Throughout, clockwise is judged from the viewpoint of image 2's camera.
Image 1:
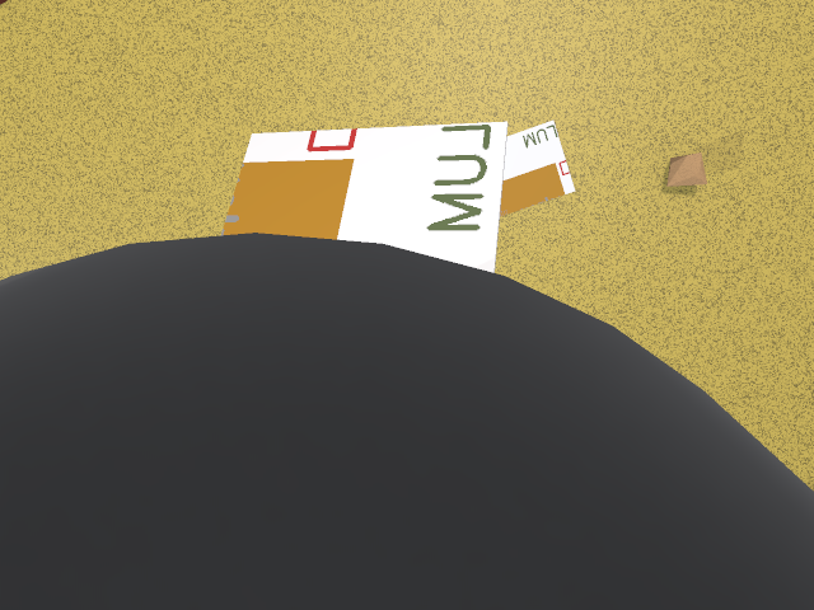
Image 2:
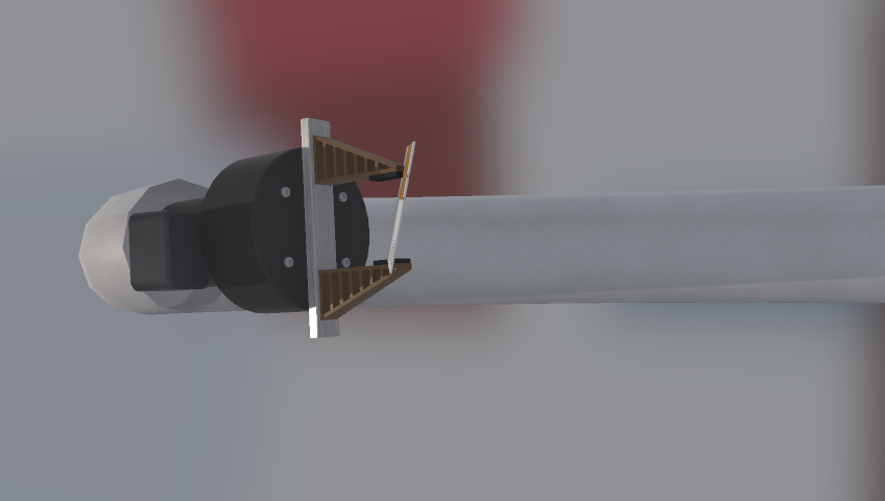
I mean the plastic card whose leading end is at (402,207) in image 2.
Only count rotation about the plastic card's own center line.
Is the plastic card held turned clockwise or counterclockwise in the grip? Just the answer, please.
clockwise

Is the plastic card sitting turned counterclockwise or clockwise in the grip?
clockwise
